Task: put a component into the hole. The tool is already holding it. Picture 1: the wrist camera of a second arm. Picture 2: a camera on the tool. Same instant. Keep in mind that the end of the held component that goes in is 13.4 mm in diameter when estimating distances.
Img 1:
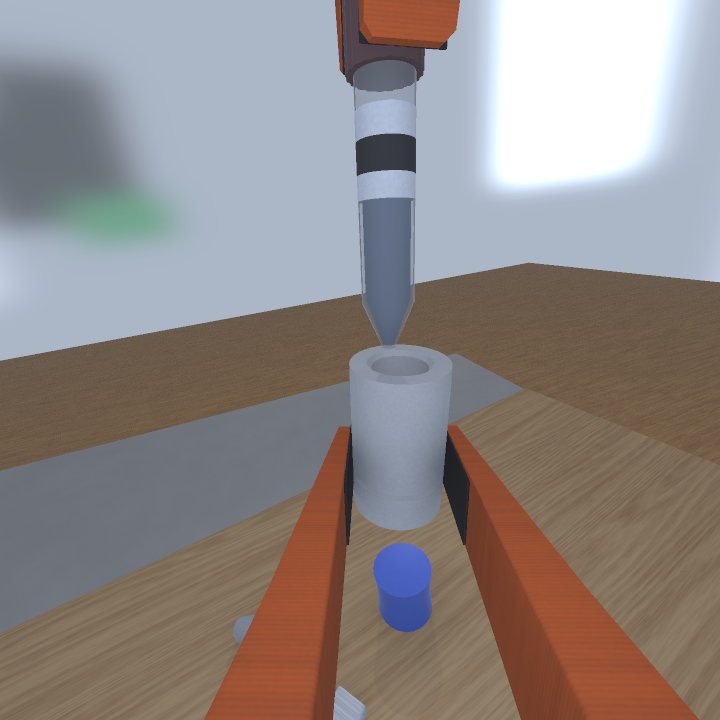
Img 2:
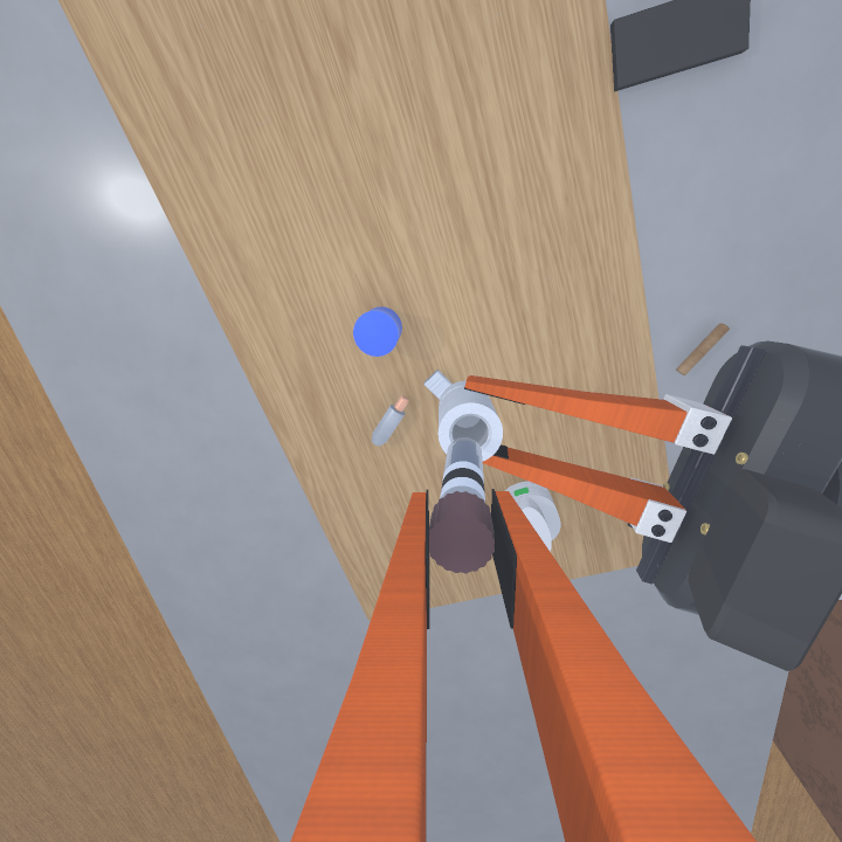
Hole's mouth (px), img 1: (400, 361)
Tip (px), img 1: (388, 346)
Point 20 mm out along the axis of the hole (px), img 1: (401, 286)
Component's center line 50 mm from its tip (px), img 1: (385, 130)
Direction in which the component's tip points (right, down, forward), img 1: [0.04, 0.95, 0.32]
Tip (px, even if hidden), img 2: (464, 442)
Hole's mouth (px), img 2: (470, 434)
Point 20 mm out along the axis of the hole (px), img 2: (474, 451)
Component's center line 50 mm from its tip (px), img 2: (462, 500)
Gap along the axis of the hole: 3.6 mm
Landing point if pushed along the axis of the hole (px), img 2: (464, 439)
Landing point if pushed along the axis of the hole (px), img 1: (388, 359)
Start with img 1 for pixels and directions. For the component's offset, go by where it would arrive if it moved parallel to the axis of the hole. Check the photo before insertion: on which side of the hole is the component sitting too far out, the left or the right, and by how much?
The left, 3.1 mm
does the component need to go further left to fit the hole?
no
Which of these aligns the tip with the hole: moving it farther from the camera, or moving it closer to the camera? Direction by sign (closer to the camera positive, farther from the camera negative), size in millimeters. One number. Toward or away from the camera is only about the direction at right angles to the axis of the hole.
1.6
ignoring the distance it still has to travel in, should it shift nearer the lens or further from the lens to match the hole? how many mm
nearer the lens, 1.6 mm
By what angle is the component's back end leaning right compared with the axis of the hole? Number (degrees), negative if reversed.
-1
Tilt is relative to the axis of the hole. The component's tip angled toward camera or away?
toward
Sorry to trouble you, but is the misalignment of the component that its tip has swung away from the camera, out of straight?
No
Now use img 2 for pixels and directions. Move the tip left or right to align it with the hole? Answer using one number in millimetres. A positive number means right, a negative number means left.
2.9
